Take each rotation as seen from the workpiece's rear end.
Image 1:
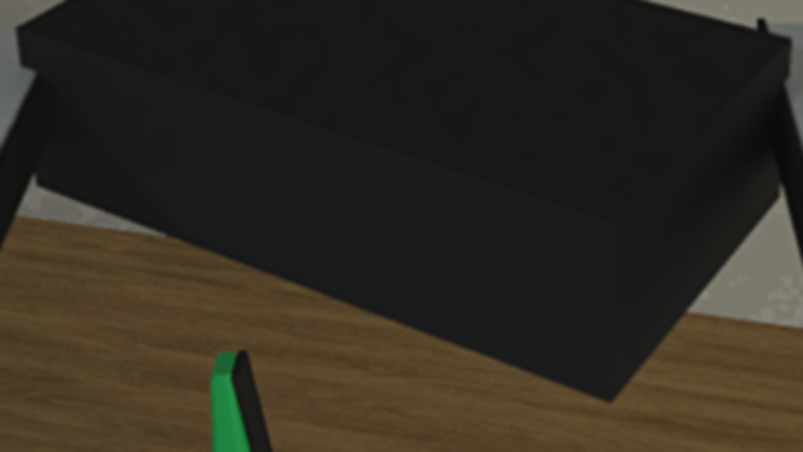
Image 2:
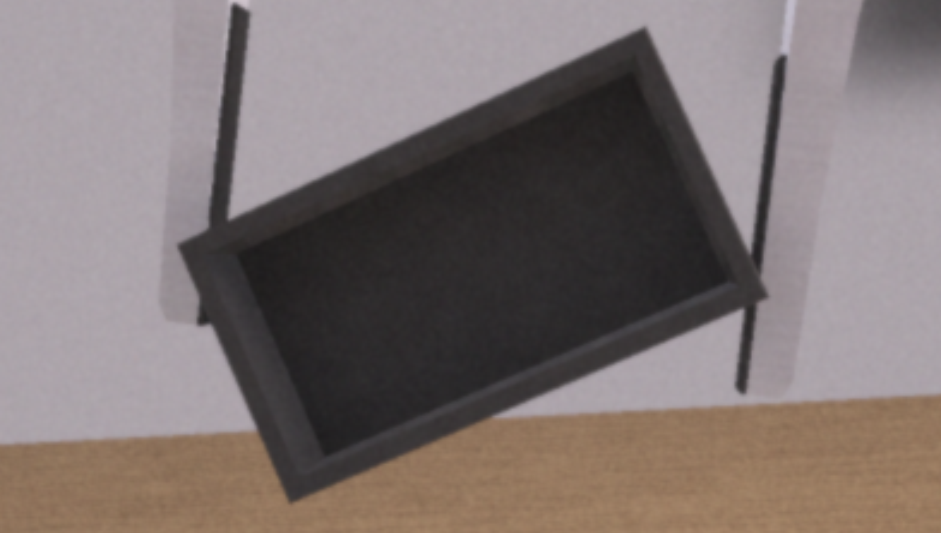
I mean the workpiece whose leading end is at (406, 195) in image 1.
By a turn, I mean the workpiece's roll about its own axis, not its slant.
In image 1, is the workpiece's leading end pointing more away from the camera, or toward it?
Away
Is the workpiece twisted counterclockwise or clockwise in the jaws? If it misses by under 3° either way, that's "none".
Clockwise
